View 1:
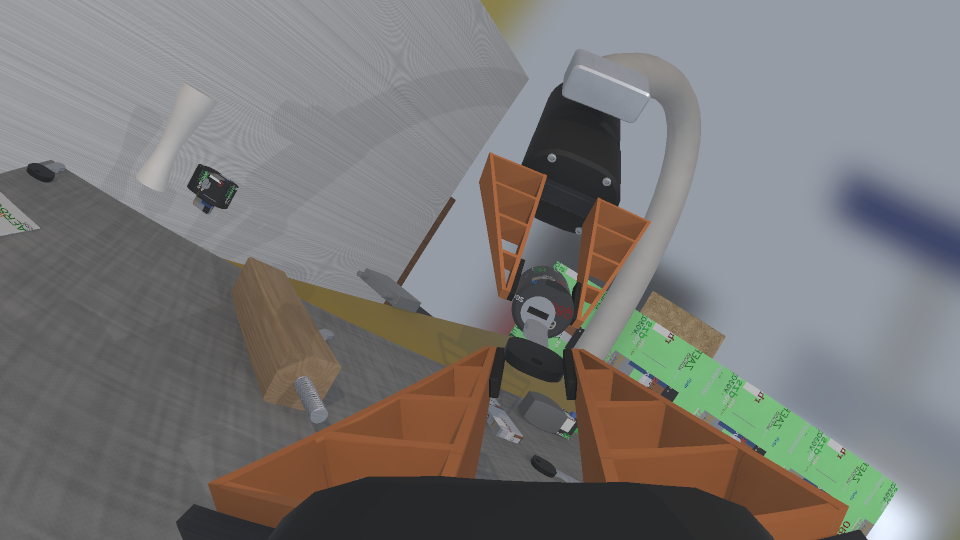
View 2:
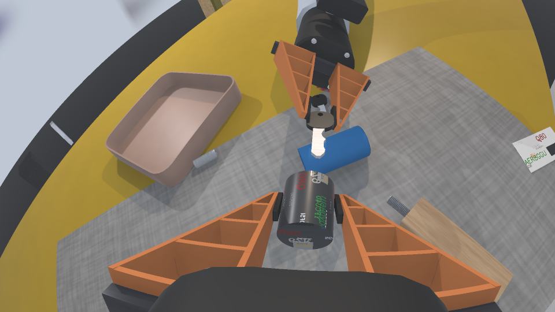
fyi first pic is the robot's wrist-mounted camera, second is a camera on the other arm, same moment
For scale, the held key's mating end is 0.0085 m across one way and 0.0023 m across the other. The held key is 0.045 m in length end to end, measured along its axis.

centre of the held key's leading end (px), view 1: (535, 323)
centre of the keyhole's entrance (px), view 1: (538, 313)
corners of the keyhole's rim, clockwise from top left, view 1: (529, 305), (549, 314), (546, 320), (526, 311)
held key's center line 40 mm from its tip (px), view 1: (534, 364)
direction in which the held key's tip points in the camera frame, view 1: [0.12, -0.19, 0.97]
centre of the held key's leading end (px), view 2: (318, 157)
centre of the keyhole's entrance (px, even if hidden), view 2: (312, 187)
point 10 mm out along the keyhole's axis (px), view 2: (313, 173)
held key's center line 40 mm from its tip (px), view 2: (320, 117)
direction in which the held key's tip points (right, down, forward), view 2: [-0.15, 0.70, -0.70]
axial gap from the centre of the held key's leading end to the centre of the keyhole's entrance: 22 mm
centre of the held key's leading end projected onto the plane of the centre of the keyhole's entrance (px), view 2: (316, 185)
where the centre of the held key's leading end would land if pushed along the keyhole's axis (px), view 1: (535, 307)
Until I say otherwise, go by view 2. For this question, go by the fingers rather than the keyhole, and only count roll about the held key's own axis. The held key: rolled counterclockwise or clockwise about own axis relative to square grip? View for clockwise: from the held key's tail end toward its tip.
clockwise
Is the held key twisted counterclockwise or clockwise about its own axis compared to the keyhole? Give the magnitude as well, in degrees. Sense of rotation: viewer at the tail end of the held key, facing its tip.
counterclockwise, 1.3°
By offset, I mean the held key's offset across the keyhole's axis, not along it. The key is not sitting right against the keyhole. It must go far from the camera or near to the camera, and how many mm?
Far from the camera, by 2 mm.
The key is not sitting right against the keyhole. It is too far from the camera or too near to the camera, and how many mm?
Too near to the camera, by 2 mm.
